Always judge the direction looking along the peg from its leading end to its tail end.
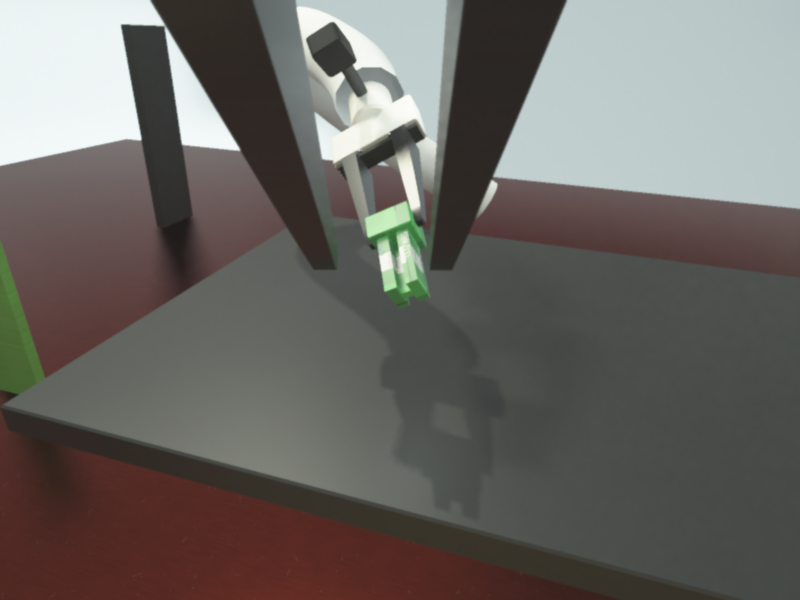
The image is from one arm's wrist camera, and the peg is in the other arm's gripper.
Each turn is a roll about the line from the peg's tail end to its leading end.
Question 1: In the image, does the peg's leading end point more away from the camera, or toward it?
toward
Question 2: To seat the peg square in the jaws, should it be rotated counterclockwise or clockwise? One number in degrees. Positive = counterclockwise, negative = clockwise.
4
